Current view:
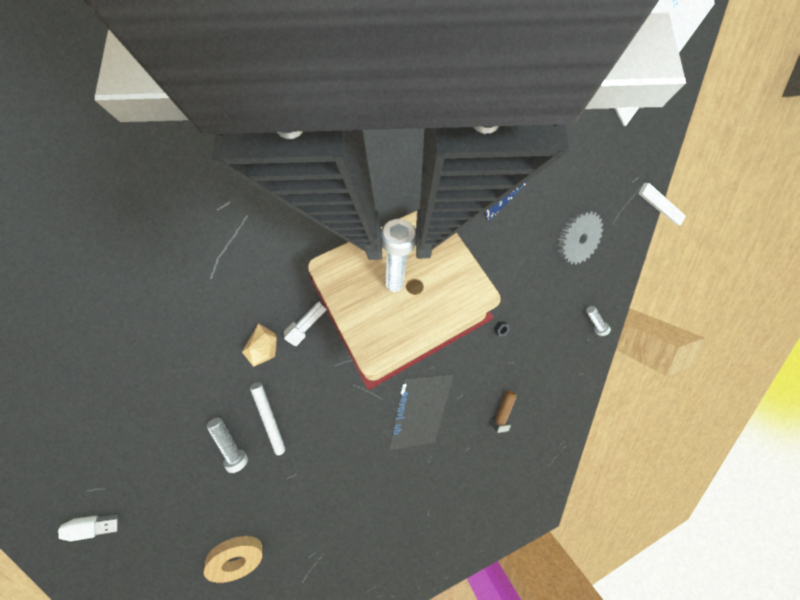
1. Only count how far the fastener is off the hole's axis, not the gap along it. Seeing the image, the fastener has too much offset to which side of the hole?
The left

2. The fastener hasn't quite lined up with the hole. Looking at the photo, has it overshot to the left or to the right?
It has overshot to the left.

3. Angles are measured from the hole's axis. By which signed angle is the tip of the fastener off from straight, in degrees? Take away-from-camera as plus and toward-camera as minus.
-6.7°

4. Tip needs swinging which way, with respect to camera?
Away from the camera.

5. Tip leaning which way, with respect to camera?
Toward the camera.
